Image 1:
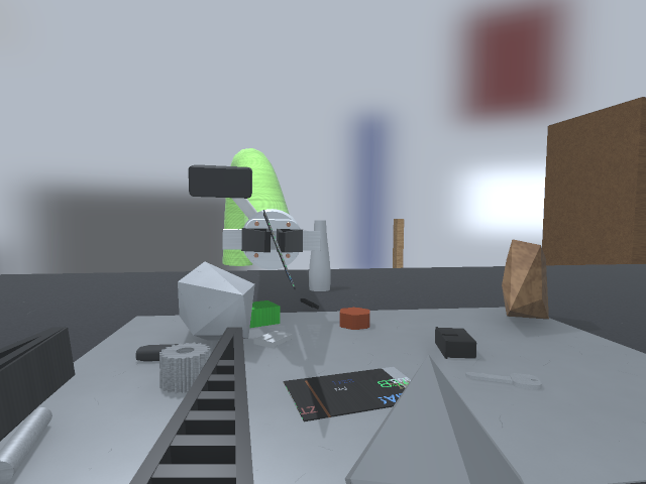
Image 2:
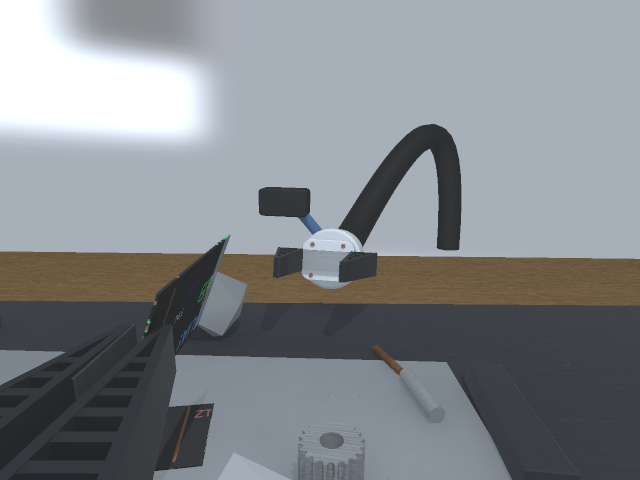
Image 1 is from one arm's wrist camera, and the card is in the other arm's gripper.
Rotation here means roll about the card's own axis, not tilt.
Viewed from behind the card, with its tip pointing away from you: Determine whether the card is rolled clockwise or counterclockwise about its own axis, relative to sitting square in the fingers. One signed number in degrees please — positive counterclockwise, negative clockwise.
-22.1
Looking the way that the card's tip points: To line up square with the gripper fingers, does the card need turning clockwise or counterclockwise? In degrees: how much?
22.1° counterclockwise
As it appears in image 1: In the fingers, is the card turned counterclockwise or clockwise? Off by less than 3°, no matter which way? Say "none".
Counterclockwise
